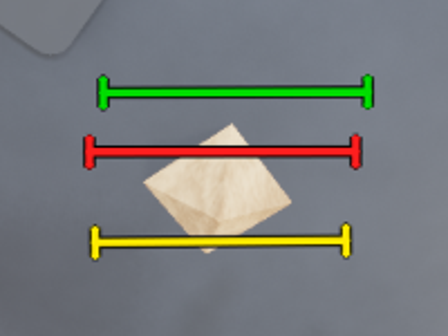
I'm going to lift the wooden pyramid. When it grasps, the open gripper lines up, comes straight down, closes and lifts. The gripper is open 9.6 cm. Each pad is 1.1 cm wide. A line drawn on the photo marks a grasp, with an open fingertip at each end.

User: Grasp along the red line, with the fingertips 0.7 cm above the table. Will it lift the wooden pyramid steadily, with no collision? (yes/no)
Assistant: no
